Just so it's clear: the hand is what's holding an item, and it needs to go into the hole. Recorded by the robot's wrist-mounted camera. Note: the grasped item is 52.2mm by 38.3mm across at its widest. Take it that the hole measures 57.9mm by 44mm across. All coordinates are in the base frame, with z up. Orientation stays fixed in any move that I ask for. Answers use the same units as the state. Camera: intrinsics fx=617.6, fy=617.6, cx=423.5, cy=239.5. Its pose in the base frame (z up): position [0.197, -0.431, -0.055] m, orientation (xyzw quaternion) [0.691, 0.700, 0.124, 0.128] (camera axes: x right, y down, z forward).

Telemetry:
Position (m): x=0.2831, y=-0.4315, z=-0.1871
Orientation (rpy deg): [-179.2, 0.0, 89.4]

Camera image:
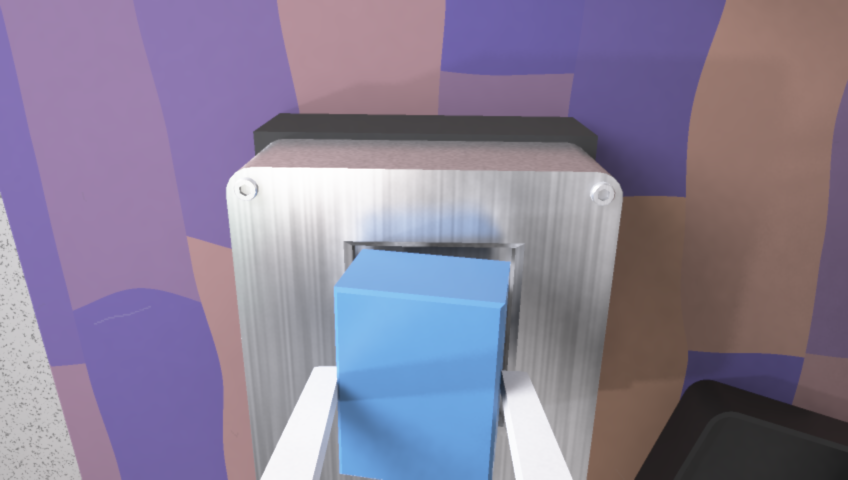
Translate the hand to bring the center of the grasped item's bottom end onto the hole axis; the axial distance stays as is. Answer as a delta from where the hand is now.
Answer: x=0.0037, y=-0.0001, z=0.0000
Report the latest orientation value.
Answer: [-179.2, 0.0, 89.4]
